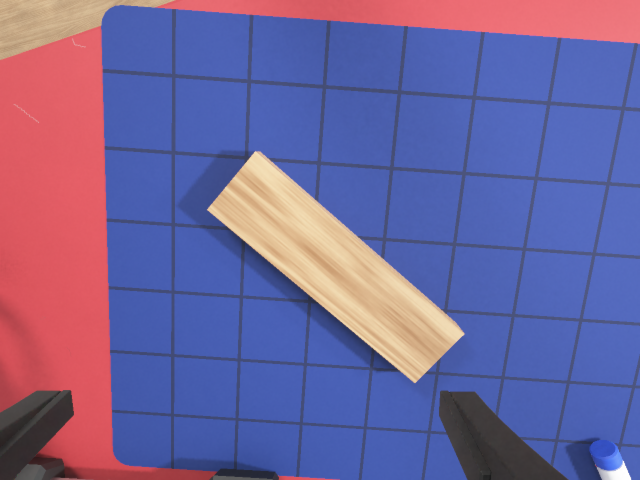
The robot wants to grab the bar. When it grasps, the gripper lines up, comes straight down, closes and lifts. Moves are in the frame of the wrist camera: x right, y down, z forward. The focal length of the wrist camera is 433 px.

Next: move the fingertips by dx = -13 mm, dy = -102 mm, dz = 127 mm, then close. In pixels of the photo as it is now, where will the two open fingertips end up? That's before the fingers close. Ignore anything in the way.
(182, 128) and (351, 127)

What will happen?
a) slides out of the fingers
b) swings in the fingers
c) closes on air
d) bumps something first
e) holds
c

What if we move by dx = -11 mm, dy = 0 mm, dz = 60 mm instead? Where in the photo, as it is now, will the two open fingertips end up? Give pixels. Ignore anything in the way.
(132, 344) and (368, 344)

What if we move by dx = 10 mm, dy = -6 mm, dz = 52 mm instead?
(180, 332) and (429, 332)
